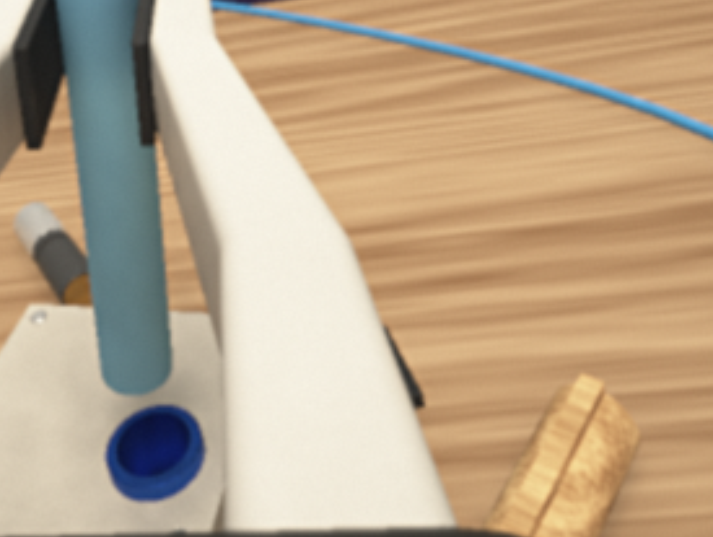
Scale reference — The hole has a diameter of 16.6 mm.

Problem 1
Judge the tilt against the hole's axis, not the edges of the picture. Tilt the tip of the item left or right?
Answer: Right

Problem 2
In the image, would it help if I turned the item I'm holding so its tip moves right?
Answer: Yes

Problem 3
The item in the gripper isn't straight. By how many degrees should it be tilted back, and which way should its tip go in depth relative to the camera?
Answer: 5.0°, tip toward the camera

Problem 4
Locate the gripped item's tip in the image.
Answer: [136, 366]

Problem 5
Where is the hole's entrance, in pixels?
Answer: [153, 443]

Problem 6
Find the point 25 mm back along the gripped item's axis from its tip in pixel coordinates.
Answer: [127, 272]

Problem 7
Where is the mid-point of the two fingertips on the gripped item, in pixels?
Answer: [107, 8]

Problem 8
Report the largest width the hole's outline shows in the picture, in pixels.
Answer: 79

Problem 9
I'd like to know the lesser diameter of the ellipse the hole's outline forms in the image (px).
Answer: 60

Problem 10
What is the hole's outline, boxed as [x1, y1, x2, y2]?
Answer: [115, 412, 190, 477]

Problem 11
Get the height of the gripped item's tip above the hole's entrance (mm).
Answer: 20

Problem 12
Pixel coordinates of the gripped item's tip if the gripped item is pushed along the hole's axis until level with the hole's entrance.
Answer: [156, 435]
